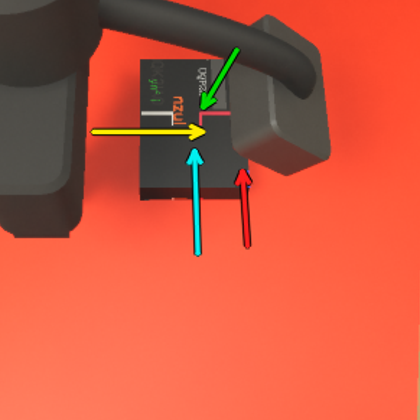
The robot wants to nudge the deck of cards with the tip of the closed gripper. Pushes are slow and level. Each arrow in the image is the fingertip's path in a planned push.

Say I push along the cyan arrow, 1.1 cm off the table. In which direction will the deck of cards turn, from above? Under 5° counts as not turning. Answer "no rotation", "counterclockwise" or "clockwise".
no rotation
